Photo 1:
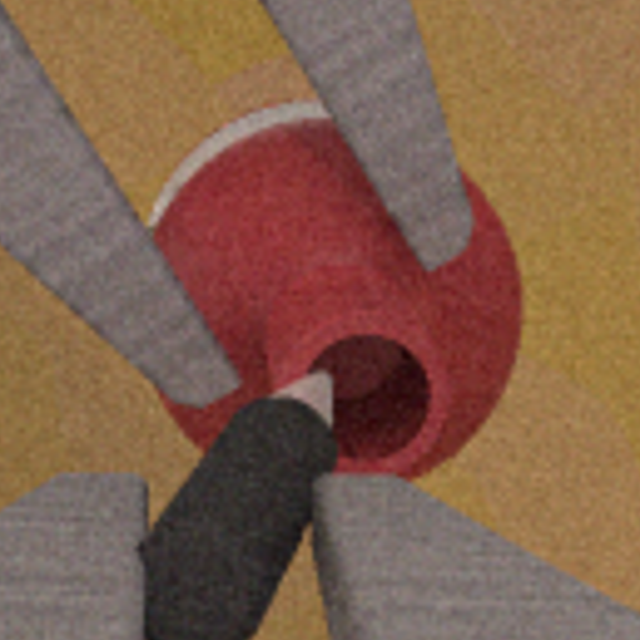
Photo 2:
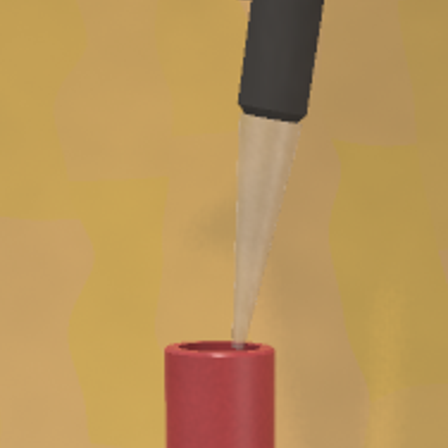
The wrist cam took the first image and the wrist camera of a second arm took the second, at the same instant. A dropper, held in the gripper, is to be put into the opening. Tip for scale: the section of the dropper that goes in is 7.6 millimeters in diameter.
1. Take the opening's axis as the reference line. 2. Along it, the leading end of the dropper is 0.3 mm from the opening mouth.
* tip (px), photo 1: (322, 379)
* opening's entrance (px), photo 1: (365, 397)
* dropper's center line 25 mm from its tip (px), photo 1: (284, 442)
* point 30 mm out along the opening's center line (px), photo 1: (397, 477)
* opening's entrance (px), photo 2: (219, 346)
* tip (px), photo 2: (238, 347)
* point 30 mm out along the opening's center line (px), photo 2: (217, 98)
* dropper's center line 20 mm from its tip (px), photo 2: (261, 185)
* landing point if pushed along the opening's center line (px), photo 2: (238, 349)
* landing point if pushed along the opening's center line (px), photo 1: (321, 379)
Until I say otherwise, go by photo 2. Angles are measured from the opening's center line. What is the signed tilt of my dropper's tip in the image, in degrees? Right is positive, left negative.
-8°
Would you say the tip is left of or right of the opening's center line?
right
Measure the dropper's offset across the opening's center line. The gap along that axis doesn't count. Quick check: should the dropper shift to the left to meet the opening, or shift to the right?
It should shift to the left.
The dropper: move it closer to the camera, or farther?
Farther
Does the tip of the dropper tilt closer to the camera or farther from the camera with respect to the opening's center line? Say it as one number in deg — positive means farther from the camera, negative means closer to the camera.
+5
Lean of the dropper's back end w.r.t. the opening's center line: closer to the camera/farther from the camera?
closer
